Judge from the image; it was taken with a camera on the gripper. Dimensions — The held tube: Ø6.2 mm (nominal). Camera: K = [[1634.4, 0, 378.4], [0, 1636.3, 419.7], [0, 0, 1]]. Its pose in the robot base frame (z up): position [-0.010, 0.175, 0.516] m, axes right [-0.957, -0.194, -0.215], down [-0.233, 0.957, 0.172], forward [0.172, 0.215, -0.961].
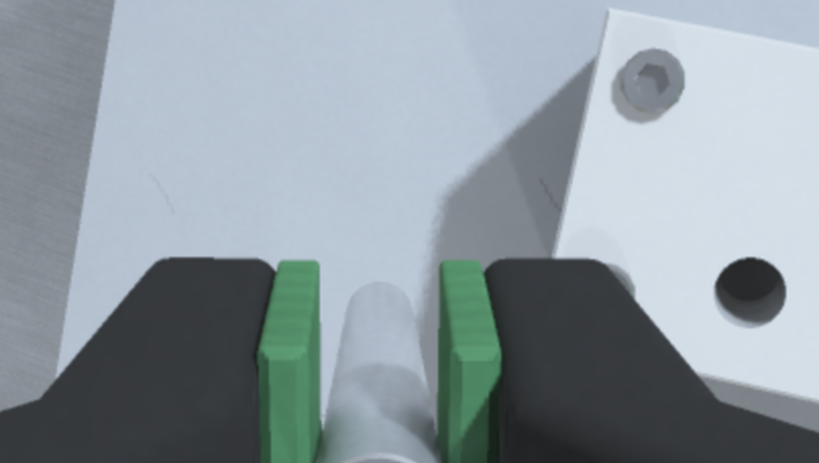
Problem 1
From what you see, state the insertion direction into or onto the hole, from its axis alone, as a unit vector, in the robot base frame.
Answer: [0.00, 0.00, -1.00]
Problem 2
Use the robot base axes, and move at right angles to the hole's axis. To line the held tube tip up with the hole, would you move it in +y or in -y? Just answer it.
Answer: -y
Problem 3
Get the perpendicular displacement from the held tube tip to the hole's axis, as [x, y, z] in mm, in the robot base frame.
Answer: [-32.0, -8.9, 0.0]
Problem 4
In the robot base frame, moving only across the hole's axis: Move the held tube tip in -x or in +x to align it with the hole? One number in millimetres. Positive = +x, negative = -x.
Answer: -32
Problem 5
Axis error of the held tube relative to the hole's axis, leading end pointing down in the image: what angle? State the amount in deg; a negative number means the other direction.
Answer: 0
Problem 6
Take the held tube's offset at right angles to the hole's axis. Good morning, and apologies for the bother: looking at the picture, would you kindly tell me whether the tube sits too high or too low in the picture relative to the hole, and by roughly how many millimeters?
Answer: Too low, by 2 mm
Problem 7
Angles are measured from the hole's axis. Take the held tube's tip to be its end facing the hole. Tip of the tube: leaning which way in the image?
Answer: Left
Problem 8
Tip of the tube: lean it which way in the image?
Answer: Right
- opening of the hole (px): (749, 292)
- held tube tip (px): (379, 315)
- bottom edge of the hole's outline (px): (748, 328)
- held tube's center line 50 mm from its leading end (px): (379, 400)
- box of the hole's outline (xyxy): [713, 257, 786, 328]
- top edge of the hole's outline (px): (751, 257)
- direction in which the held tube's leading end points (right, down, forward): [0.00, -0.17, 0.99]
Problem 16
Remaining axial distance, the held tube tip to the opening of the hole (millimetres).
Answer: Unclear when looking along the axis: roughly 0 to 10 mm. A side view would help.
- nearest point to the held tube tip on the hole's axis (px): (750, 297)
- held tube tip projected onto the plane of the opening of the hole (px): (389, 310)
